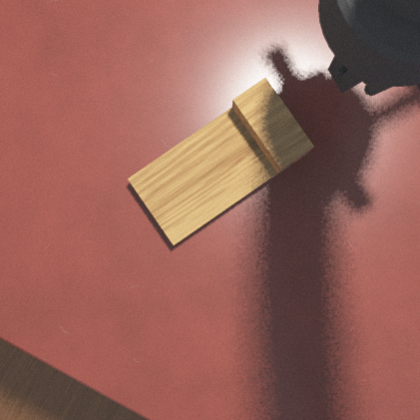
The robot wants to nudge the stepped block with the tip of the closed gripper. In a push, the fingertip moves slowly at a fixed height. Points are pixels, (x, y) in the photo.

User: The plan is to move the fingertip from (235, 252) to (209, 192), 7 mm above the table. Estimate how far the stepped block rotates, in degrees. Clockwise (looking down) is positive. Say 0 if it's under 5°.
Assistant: 19
